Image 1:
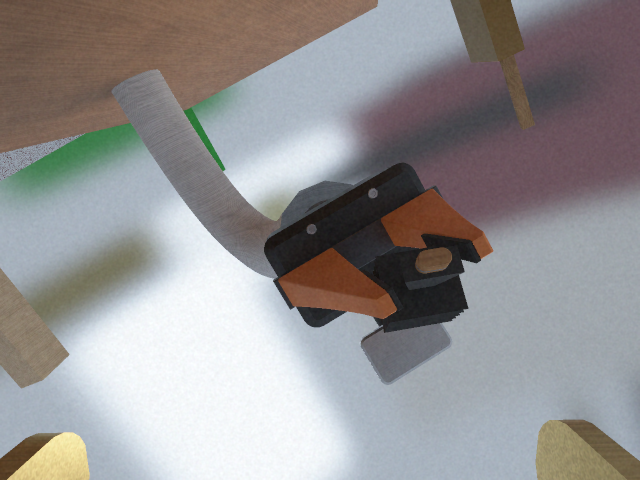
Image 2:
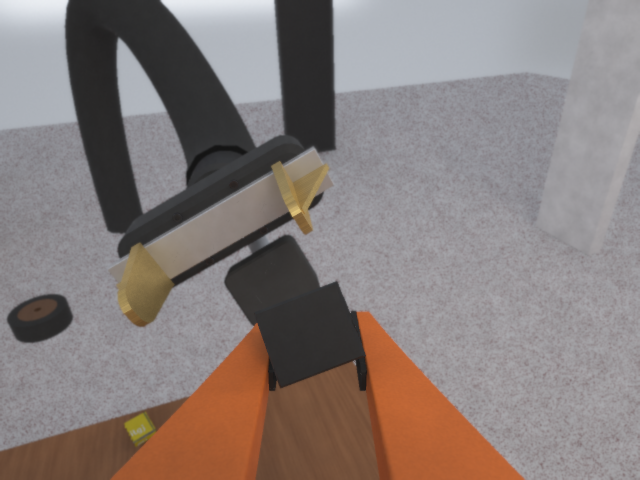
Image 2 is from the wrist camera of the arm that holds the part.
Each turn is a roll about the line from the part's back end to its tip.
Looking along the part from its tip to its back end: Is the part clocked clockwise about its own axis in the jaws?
yes

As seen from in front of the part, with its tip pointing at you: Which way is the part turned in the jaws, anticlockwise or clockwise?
clockwise
